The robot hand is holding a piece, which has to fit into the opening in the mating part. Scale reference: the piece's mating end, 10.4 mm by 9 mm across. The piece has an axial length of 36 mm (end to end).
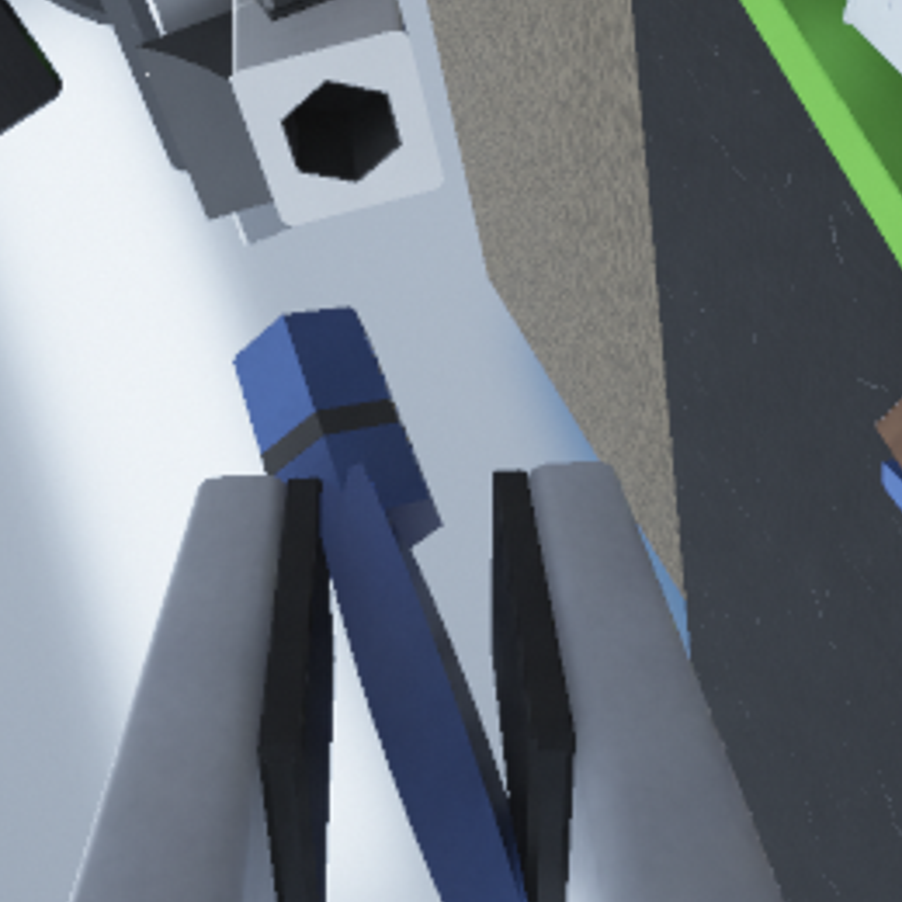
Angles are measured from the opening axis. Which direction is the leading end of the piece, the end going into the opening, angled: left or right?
left

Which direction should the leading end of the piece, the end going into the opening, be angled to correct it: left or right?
right

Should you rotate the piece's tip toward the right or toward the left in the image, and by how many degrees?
Toward the right, 13°

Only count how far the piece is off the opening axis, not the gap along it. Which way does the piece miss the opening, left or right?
left

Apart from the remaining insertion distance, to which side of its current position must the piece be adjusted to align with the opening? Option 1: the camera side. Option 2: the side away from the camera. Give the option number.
1

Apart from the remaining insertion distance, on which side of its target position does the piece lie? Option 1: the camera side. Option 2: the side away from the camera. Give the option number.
2

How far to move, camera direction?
2.5 mm toward the camera.

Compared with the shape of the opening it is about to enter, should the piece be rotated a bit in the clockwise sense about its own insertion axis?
Yes

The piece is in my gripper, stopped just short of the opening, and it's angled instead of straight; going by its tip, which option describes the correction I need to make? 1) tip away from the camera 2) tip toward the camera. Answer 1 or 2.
1

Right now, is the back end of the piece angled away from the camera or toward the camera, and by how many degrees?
Away from the camera, 16 degrees

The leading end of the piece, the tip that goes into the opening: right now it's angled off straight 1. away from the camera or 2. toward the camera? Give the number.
2
